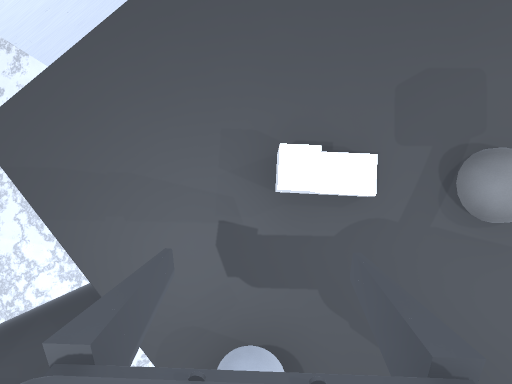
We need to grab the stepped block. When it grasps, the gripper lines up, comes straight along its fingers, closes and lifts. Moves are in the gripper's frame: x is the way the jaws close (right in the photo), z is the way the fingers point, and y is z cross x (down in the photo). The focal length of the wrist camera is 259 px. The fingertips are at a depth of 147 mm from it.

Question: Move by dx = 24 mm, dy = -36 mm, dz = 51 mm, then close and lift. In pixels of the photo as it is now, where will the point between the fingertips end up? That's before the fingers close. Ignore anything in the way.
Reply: (297, 179)

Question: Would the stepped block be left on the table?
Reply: No.

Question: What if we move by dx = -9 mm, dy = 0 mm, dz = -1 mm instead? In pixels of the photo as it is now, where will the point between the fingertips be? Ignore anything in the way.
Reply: (245, 263)

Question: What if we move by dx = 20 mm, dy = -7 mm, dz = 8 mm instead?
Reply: (295, 245)

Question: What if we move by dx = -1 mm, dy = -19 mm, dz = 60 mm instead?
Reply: (262, 197)

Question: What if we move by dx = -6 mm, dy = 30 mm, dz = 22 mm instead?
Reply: (253, 283)

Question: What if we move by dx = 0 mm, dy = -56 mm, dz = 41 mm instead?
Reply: (262, 153)

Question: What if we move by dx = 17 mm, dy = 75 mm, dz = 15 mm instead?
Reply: (284, 344)

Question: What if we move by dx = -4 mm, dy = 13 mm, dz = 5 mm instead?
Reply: (254, 278)

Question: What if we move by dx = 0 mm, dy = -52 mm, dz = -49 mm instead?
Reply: (260, 208)
